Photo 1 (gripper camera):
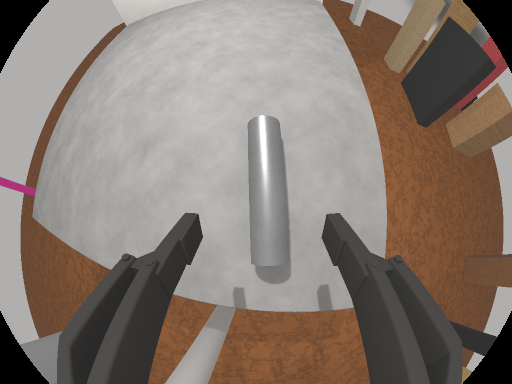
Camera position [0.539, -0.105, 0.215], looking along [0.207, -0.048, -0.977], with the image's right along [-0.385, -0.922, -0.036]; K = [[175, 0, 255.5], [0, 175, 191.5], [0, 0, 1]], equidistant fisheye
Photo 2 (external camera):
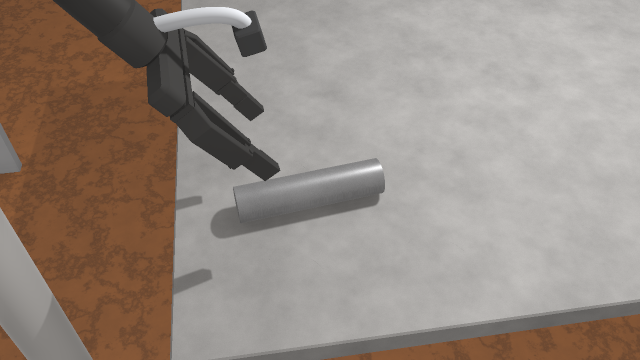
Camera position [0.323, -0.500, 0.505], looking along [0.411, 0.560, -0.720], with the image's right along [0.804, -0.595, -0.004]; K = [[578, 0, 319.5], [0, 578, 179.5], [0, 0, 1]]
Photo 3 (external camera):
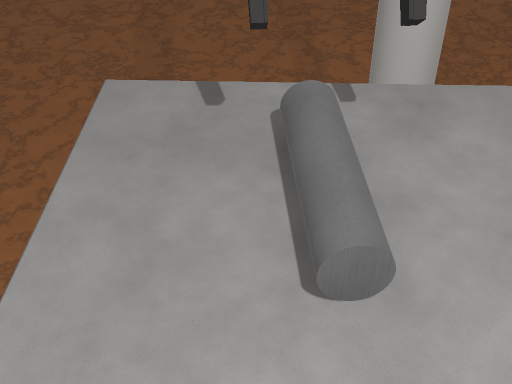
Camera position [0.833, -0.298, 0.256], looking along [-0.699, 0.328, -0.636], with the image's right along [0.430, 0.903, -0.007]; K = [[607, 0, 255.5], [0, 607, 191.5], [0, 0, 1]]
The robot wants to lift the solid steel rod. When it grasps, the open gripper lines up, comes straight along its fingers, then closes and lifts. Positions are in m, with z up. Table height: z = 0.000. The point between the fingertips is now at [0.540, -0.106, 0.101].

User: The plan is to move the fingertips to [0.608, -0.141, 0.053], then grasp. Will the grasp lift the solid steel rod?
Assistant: No.

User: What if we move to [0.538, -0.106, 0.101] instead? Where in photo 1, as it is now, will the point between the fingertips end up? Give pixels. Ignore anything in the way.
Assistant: [263, 231]

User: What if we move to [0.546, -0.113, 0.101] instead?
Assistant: [268, 214]
